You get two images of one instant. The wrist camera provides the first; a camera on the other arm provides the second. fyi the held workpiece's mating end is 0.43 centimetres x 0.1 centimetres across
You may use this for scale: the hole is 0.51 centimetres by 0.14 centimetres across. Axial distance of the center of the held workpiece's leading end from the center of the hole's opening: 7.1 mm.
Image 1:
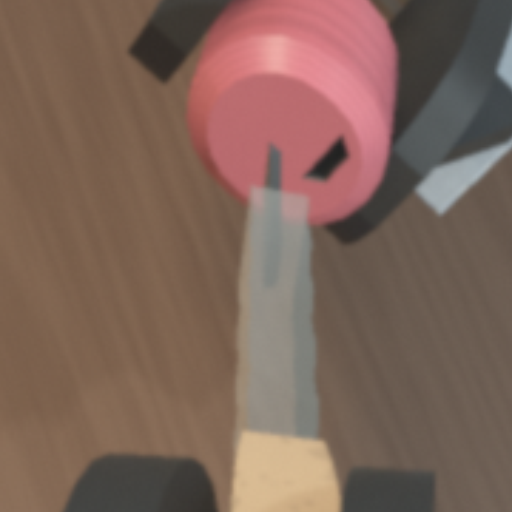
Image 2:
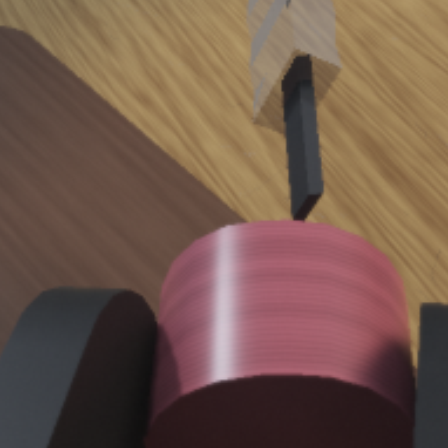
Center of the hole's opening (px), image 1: [329, 162]
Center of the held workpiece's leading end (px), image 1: [272, 167]
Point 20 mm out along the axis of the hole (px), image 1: [304, 301]
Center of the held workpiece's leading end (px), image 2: [306, 208]
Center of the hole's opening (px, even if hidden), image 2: [235, 274]
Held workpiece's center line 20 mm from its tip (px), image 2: [291, 34]
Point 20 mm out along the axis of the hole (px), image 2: [243, 114]
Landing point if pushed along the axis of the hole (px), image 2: [306, 271]
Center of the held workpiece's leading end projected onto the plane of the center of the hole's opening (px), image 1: [282, 121]
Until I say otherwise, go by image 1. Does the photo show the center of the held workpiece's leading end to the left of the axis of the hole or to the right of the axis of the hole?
Left
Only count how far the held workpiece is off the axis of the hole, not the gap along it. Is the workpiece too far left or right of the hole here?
left
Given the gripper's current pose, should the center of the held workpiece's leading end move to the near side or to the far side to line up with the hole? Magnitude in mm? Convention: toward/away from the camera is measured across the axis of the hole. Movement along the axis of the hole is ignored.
Far side, 2.4 mm
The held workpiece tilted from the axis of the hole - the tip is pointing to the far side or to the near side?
Far side
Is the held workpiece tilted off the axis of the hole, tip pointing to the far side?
Yes
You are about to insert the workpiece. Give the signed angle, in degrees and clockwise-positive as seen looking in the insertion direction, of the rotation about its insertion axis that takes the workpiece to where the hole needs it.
+29°
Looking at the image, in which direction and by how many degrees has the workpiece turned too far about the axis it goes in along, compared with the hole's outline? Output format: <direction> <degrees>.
counterclockwise 29
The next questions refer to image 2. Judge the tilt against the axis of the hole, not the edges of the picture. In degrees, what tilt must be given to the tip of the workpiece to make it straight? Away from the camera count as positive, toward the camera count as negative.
-8°
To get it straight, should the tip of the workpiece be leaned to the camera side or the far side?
Lean it 8° to the camera side.
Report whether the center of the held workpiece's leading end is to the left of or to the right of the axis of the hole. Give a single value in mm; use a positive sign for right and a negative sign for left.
5.1
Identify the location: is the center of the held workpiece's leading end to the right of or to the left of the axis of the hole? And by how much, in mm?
Right, 5.1 mm
